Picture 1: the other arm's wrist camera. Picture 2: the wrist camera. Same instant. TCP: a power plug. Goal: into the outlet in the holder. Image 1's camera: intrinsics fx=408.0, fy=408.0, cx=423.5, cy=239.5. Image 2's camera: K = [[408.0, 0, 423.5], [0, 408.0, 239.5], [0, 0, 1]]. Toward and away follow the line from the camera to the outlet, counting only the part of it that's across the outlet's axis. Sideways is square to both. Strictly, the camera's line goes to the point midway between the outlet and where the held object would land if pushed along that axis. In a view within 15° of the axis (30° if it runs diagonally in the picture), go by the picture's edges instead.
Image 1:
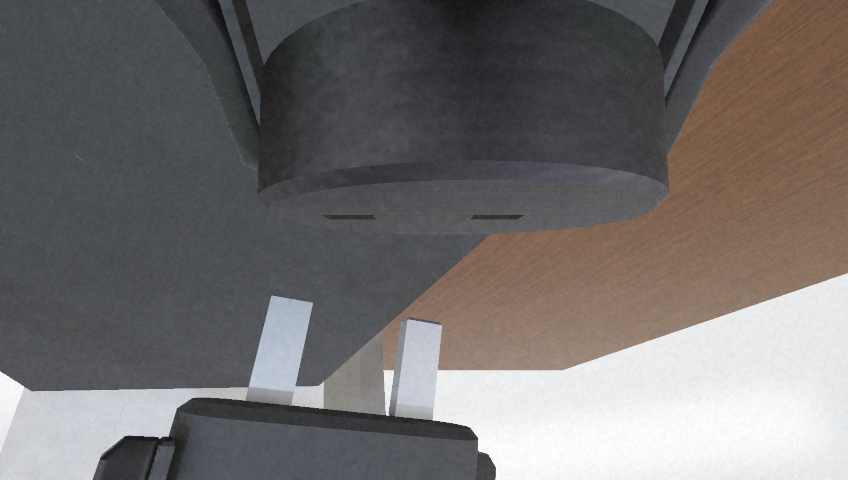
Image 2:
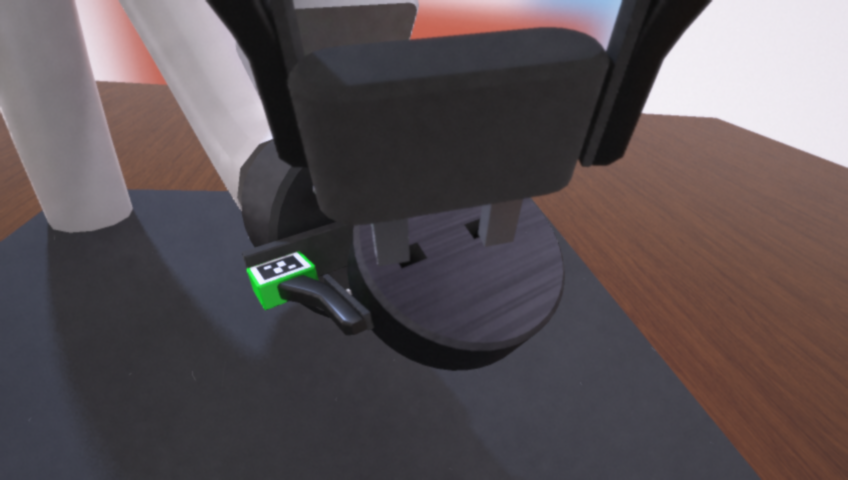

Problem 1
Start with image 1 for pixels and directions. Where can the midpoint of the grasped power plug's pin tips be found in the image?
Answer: (360, 309)

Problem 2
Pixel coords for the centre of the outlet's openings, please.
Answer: (423, 217)

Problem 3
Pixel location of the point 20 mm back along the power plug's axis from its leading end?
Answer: (337, 441)

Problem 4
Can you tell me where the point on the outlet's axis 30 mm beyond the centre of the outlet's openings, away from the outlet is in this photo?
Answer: (423, 422)

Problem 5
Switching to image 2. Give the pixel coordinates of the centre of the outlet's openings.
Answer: (446, 240)

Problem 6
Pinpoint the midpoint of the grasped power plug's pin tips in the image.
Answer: (444, 248)

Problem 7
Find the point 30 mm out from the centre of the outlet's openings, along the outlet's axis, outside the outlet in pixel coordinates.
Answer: (490, 157)

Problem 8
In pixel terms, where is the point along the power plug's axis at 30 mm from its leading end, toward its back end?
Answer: (451, 115)

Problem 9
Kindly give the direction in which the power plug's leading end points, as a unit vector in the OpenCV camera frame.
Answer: [0.00, 0.69, 0.72]

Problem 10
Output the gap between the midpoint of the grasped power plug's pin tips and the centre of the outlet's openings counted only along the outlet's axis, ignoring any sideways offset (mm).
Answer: 14.6 mm

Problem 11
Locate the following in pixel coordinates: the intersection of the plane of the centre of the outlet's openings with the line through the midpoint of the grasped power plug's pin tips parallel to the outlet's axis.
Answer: (427, 280)

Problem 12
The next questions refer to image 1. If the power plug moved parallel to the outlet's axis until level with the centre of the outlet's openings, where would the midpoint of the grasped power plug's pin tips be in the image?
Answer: (361, 223)

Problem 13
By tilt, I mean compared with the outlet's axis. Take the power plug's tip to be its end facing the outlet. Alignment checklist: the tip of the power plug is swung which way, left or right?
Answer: right

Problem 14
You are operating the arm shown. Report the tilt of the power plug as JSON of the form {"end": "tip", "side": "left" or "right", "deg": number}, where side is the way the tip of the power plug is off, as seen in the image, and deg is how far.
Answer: {"end": "tip", "side": "right", "deg": 8}

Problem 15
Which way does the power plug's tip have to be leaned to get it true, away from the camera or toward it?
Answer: Toward

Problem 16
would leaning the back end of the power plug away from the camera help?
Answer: yes

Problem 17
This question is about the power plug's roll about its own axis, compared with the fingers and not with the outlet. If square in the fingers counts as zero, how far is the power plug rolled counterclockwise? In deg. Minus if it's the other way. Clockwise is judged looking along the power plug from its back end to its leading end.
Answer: 13

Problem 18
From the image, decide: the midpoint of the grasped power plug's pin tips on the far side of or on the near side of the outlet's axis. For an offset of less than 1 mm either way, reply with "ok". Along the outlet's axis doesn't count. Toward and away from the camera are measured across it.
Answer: Far side

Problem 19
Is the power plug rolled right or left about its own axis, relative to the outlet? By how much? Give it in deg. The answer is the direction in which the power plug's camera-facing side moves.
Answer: Right, 19 deg

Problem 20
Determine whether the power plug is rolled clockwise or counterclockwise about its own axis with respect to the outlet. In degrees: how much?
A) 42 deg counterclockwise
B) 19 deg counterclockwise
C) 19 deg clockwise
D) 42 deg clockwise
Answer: C
